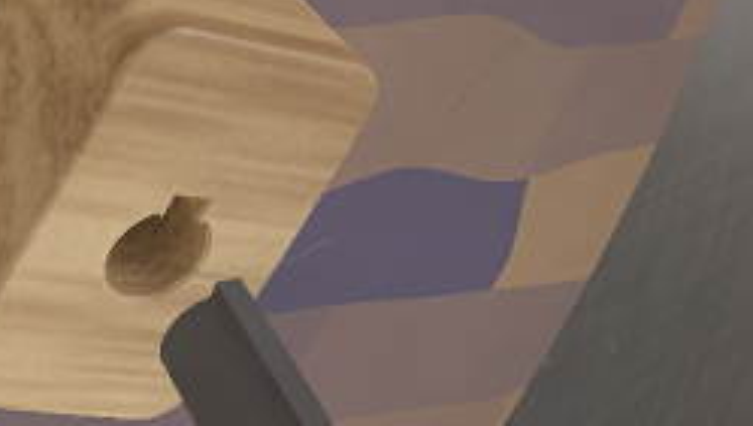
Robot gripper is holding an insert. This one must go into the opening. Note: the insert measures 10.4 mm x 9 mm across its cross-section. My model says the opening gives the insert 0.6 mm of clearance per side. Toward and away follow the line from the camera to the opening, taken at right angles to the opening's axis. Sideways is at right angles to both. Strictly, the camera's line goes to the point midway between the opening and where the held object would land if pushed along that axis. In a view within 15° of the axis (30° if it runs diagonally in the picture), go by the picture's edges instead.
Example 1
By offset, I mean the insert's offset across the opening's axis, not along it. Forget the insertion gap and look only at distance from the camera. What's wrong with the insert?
Too close to the camera.
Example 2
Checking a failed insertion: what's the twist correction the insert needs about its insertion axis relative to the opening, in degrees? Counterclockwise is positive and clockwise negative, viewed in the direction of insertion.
-17°
